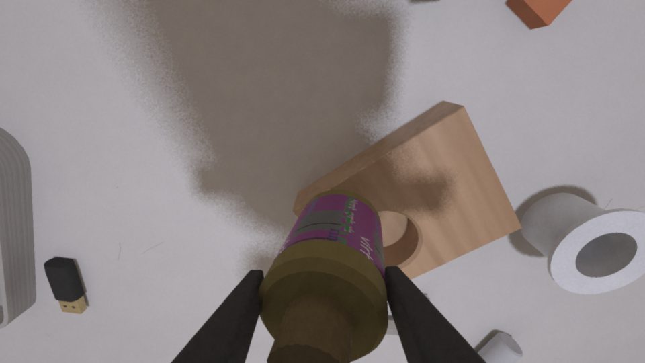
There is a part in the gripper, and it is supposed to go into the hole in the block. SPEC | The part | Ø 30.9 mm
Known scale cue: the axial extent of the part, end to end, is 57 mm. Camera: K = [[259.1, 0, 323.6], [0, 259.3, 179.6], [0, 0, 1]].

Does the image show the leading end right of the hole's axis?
No
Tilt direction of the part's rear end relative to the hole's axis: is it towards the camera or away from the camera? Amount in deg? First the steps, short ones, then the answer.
Leading end at [340, 224]
50 mm back along its center line: [314, 341]
If it were straight, that would be at [346, 354]
The difference has a component of 14.9 px towards the camera
At about 3.36 px/mm, that's 14.9 / 3.36 = 4.4 mm
Its rear end leans asin(4.4 / 50) = 5° that way, so its leading end points away from the camera
Answer: 5° towards
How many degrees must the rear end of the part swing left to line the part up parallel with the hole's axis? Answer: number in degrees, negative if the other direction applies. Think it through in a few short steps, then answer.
Leading end at [340, 224]
50 mm back along its center line: [314, 341]
If it were straight, that would be at [346, 354]
The difference has a component of 27.9 px left
At about 4.75 px/mm, that's 27.9 / 4.75 = 5.9 mm
Its rear end leans asin(5.9 / 50) = 7° that way, so its leading end points right
Answer: -7
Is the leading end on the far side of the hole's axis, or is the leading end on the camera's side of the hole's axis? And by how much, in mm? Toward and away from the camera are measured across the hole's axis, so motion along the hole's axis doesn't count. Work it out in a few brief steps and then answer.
Leading end at [340, 224], hole at [384, 243]
Gap along the axis ≈ 13.7 mm
Pushed straight in, it lands at [339, 207]
Its miss has a component of 42.2 px towards the camera
Scale that way ≈ 1.91 px/mm
Offset = 42.2 / 1.91 = 22.1 mm
Answer: 22.1 mm to the camera's side
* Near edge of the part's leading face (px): [333, 192]
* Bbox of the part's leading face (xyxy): [306, 192, 375, 254]
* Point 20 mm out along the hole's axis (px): [393, 274]
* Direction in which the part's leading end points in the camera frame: [0.17, -0.32, 0.93]
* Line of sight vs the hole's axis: 37°
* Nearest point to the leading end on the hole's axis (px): [390, 263]
